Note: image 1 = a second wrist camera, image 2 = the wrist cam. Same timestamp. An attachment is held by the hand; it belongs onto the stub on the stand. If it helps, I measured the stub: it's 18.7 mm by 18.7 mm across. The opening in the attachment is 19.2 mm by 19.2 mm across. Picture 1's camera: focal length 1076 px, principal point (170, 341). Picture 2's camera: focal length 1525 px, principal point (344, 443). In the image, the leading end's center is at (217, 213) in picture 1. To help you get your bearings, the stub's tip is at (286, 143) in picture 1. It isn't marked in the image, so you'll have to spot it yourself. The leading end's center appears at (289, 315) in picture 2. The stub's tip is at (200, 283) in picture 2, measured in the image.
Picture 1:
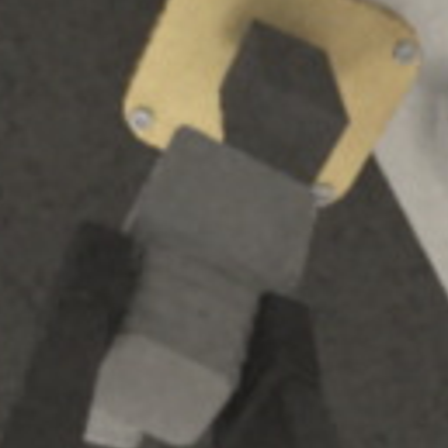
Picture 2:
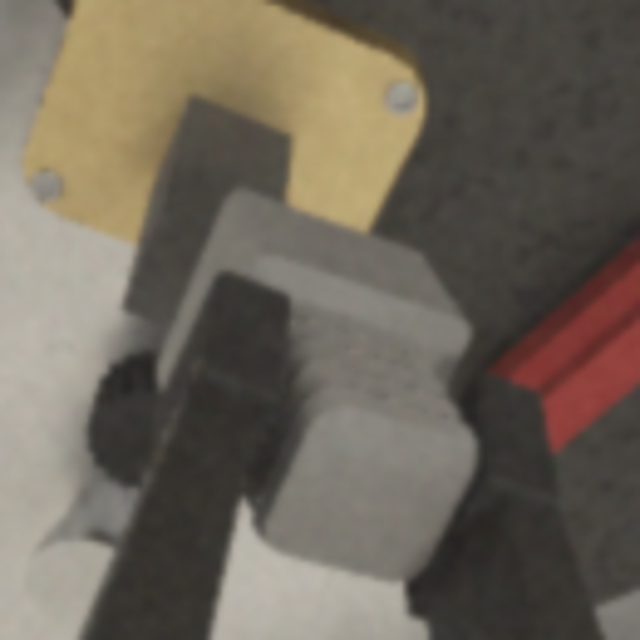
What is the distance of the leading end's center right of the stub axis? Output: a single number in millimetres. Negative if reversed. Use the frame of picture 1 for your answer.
-15
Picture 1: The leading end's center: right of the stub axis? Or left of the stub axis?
left
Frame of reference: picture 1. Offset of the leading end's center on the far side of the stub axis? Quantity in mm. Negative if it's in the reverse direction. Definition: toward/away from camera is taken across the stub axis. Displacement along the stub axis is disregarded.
3
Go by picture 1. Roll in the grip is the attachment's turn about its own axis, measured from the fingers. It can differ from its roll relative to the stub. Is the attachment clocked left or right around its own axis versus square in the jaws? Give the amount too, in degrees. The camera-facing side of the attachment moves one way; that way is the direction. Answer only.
0 deg
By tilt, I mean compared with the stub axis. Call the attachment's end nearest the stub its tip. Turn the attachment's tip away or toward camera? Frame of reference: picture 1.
away
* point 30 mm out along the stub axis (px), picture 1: (301, 214)
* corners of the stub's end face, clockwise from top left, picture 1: (266, 85), (350, 121), (306, 199), (224, 165)
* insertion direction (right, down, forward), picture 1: [0.00, -0.57, 0.82]
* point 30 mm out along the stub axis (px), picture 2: (179, 398)
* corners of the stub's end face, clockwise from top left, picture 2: (162, 209), (282, 256), (235, 353), (120, 310)
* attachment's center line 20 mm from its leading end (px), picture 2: (317, 379)
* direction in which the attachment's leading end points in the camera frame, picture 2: [-0.21, -0.47, 0.86]
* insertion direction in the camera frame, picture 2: [0.01, -0.59, 0.81]
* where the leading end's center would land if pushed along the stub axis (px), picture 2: (295, 249)
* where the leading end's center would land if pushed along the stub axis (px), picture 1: (214, 170)
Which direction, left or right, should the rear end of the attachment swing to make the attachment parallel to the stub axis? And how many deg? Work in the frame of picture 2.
12 deg left
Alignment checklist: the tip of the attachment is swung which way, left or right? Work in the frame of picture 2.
left
